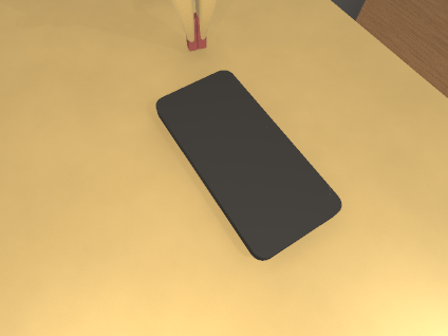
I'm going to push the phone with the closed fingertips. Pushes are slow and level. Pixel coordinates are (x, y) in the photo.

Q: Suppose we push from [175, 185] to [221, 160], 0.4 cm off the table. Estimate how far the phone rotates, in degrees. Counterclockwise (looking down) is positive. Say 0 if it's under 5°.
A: 0
